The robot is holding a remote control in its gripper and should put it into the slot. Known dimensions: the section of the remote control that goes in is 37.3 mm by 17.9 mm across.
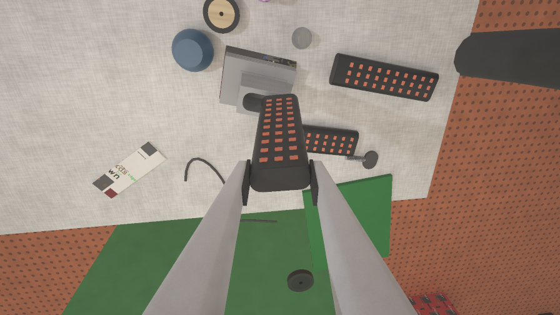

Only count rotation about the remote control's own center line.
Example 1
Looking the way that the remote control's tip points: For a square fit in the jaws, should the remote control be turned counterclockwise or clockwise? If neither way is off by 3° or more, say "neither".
Clockwise
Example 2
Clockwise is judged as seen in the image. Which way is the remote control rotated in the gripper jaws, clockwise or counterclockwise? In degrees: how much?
5° counterclockwise
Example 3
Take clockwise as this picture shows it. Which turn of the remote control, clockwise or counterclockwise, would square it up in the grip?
Clockwise
